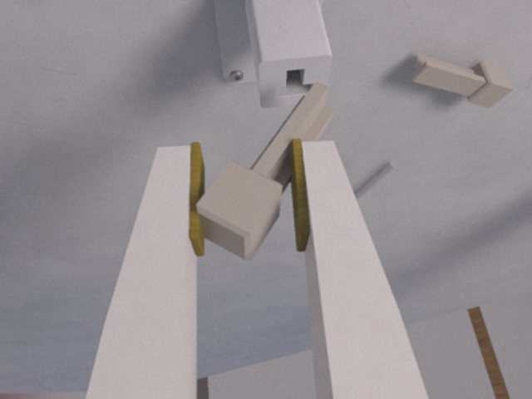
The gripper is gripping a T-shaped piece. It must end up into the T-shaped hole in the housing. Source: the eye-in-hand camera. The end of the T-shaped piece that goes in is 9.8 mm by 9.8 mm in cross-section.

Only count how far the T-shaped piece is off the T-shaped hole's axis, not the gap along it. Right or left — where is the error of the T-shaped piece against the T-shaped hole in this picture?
Right

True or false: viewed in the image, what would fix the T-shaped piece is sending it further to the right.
False

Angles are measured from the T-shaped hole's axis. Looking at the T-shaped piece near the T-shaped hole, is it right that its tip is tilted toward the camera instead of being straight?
No

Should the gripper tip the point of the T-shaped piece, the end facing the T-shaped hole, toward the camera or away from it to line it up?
Toward the camera

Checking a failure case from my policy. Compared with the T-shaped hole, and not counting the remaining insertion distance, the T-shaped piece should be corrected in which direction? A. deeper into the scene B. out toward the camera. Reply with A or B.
A

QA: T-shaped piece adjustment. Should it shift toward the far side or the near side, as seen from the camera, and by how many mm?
Far side, 5.4 mm

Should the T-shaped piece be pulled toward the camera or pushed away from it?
pushed

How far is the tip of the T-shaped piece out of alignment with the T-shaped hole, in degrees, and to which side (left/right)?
35 degrees, right

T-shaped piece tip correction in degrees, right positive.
-35

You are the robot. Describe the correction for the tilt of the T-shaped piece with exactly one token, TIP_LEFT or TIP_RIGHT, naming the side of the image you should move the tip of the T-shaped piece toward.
TIP_LEFT
